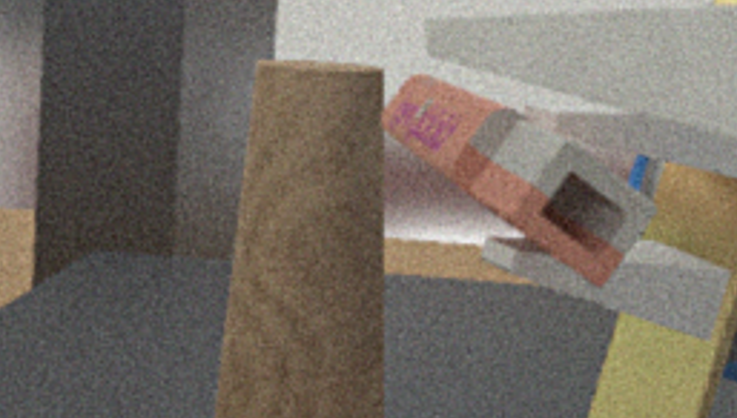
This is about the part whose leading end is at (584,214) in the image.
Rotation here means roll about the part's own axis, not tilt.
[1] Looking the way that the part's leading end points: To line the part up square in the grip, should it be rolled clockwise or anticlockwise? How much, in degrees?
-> clockwise, 21 degrees
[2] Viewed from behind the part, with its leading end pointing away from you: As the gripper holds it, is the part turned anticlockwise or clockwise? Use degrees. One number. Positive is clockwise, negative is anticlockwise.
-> -21
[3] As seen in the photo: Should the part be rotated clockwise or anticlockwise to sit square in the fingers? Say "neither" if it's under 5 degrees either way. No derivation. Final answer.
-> anticlockwise
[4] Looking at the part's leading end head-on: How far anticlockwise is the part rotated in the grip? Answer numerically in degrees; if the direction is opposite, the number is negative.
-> -21
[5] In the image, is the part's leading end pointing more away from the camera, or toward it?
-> toward
